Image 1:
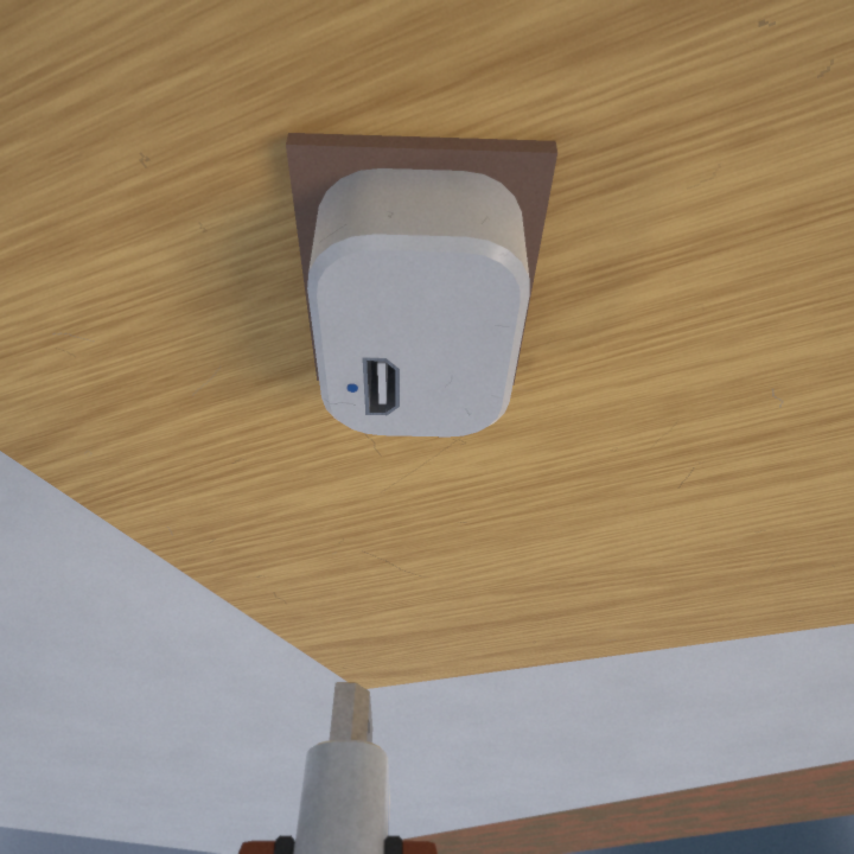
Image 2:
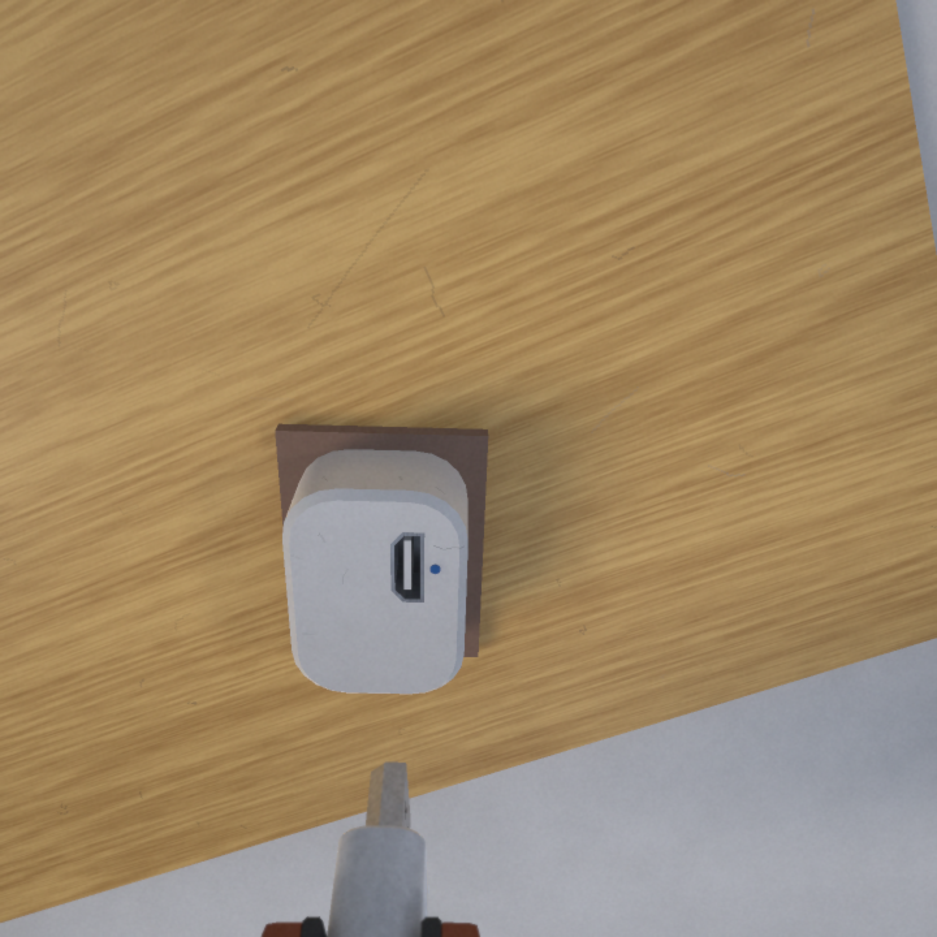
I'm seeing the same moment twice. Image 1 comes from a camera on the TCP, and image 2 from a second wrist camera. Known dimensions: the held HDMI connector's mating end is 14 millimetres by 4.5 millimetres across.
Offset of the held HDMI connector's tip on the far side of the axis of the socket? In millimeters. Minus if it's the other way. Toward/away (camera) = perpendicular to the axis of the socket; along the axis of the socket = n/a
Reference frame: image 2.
-3.4
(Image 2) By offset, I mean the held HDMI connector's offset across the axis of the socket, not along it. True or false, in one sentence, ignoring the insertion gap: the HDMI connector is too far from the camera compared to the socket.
False, it is not too far from the camera.
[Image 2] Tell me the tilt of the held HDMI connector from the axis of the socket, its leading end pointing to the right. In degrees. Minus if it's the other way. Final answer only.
-1
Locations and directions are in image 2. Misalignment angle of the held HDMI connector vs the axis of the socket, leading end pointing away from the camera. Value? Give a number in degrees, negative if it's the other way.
-13
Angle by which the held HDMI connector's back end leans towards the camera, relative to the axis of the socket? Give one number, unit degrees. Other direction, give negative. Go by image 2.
-13
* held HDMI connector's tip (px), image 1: [355, 708]
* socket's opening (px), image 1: [381, 387]
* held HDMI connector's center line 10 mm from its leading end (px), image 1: [349, 782]
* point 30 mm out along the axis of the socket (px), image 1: [373, 535]
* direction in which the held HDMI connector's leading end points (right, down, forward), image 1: [0.00, -0.64, 0.77]
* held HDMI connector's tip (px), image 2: [391, 790]
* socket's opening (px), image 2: [407, 568]
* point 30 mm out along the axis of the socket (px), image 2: [395, 675]
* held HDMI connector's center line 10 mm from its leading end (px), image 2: [384, 870]
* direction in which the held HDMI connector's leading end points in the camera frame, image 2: [0.00, -0.64, 0.77]
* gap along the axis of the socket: 55.3 mm
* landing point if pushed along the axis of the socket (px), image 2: [414, 553]
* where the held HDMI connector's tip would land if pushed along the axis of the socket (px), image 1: [374, 399]
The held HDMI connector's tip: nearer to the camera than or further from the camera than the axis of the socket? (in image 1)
further
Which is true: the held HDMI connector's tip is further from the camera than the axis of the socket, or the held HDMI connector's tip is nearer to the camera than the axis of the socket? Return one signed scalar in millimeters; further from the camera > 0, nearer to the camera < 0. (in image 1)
3.4
